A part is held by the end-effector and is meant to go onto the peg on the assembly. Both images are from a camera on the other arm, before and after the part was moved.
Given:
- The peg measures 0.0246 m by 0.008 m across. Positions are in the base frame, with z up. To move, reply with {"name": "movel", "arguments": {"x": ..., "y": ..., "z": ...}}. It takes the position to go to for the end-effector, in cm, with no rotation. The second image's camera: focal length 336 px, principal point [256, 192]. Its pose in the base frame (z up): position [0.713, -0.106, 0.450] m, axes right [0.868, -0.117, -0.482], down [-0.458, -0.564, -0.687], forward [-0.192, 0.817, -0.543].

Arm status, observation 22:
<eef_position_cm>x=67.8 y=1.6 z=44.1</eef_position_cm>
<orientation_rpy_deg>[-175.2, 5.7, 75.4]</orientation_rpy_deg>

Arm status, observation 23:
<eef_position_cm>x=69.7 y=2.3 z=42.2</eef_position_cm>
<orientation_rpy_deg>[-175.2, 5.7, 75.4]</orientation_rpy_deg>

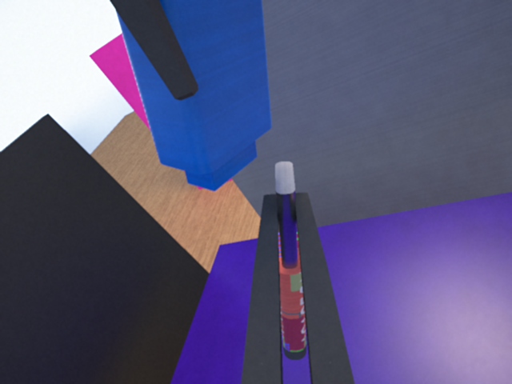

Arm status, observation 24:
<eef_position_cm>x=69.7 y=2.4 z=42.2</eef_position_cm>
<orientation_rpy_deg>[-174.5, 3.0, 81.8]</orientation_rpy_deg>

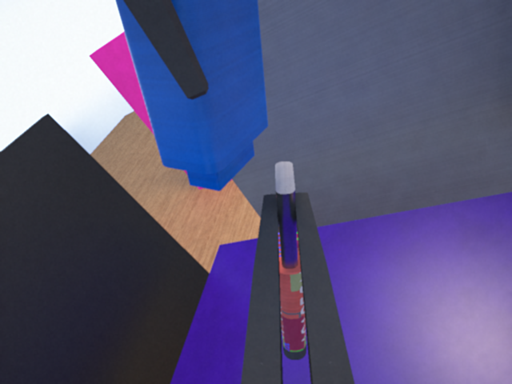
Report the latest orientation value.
[-174.5, 3.0, 81.8]
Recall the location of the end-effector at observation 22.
x=67.8 y=1.6 z=44.1
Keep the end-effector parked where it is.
{"name": "movel", "arguments": {"x": 69.7, "y": 2.4, "z": 42.2}}
